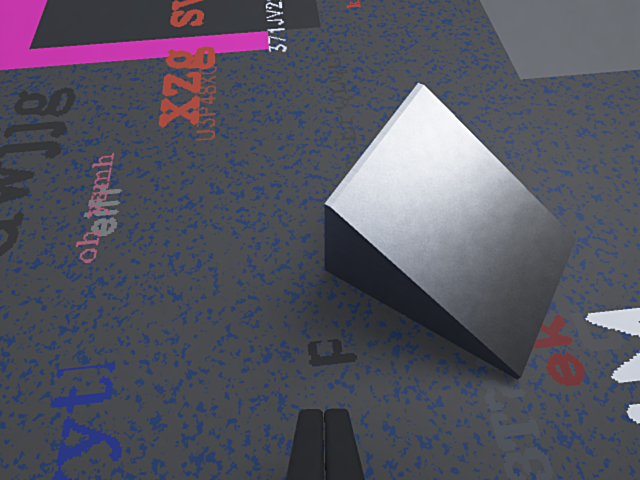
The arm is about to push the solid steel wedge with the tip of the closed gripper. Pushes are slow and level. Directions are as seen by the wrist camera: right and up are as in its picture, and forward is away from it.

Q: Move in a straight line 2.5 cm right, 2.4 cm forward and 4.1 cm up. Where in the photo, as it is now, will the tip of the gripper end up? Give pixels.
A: [410, 267]

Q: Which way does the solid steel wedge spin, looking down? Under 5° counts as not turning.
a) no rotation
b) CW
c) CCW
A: a
